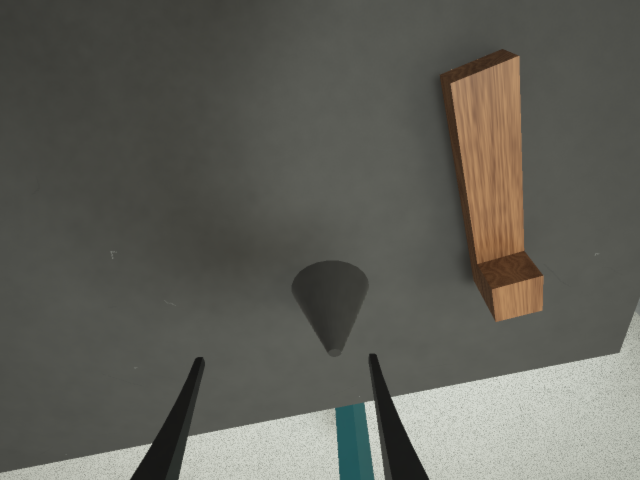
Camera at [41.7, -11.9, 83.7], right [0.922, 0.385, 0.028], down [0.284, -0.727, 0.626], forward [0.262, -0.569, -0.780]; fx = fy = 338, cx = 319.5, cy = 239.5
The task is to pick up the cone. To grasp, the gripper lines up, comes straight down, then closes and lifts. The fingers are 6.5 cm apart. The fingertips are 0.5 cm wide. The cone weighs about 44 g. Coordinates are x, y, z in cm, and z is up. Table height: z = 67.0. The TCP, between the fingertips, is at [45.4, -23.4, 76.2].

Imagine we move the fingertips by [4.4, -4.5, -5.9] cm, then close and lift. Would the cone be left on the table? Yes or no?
No

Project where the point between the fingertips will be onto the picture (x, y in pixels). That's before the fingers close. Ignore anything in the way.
[333, 325]

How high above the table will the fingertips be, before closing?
3.2 cm

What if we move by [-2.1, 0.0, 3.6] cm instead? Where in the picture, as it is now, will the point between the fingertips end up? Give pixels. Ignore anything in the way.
[215, 454]

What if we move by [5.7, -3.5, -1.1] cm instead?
[369, 394]
